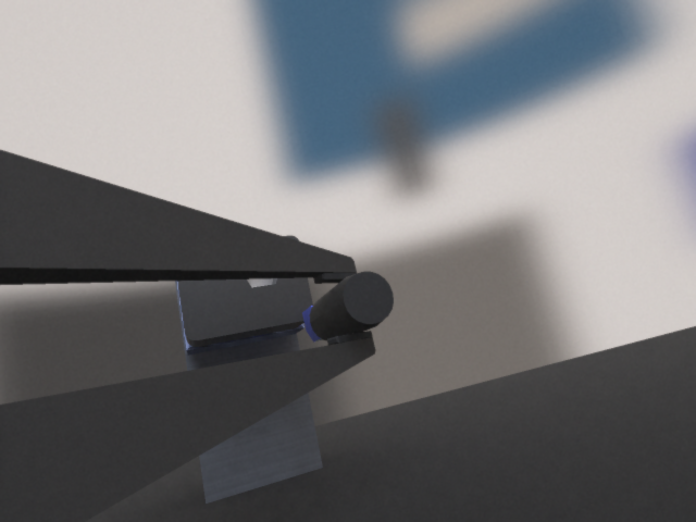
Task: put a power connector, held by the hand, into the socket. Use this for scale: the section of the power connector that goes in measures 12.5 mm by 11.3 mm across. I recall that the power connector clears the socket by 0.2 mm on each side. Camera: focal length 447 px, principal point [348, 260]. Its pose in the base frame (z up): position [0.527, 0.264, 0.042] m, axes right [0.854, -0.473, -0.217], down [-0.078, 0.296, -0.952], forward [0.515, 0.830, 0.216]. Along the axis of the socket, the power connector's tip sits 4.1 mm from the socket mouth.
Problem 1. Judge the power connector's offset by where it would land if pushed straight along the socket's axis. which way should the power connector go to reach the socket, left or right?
left
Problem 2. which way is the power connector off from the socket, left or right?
right
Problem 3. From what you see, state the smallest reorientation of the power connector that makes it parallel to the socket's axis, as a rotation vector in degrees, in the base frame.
[0, 0, 1]
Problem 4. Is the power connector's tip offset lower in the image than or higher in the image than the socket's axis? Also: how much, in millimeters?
19.9 mm lower
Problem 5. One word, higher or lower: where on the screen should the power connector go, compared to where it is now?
higher
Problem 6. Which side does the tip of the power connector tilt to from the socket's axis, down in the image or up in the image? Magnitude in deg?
0 degrees
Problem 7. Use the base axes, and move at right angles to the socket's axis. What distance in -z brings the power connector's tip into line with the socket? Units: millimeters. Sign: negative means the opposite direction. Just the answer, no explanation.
-24.5
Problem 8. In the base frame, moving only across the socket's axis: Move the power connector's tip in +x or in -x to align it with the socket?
-x
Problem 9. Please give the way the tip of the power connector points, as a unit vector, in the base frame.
[0.20, 0.98, 0.01]
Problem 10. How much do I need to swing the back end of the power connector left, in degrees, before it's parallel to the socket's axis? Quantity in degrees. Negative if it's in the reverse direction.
0
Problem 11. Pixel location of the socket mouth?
[261, 270]
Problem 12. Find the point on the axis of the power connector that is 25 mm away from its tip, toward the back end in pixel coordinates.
[340, 313]
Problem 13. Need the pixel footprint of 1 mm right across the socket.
2.7
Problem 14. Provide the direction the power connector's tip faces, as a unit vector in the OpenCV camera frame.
[-0.29, 0.27, 0.92]
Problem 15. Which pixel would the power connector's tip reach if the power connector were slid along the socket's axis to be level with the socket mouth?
[318, 326]
